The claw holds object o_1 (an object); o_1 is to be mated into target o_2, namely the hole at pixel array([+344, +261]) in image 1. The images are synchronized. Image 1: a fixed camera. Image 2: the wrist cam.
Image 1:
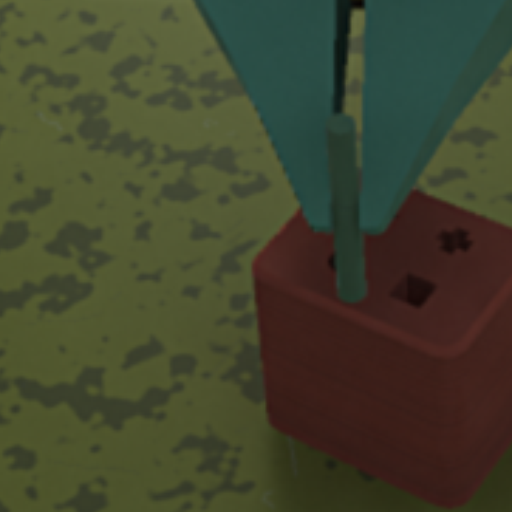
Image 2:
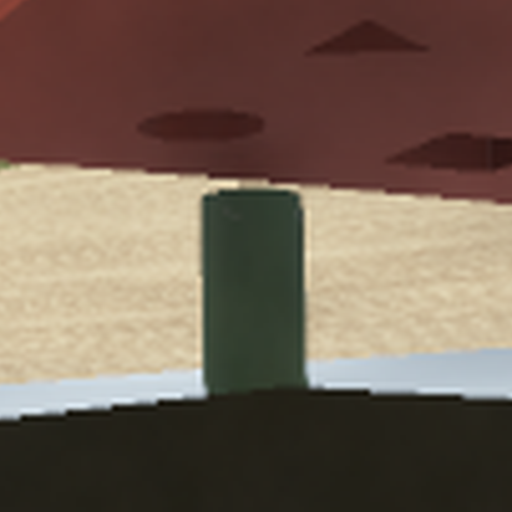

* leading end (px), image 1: [352, 292]
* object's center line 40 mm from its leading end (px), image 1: [341, 137]
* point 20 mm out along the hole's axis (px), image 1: [339, 186]
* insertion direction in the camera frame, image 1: [0.09, 0.77, 0.63]
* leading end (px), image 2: [251, 198]
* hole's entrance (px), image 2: [202, 126]
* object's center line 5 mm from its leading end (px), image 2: [253, 291]
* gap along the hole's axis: 1.5 mm
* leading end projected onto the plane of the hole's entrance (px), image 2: [250, 169]
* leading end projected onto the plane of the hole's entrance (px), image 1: [352, 297]
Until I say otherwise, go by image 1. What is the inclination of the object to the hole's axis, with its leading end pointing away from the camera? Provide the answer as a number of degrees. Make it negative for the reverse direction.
-0.1
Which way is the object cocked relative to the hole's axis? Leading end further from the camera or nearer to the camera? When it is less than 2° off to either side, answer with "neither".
neither
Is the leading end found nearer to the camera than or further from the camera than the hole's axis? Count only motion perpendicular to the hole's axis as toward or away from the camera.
nearer
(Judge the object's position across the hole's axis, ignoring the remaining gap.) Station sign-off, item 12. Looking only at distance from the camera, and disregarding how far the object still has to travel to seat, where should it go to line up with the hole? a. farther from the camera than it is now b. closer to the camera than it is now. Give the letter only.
a
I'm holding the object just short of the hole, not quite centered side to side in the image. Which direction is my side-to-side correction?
Leftward.
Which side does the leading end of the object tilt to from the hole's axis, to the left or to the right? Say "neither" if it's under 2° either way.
neither
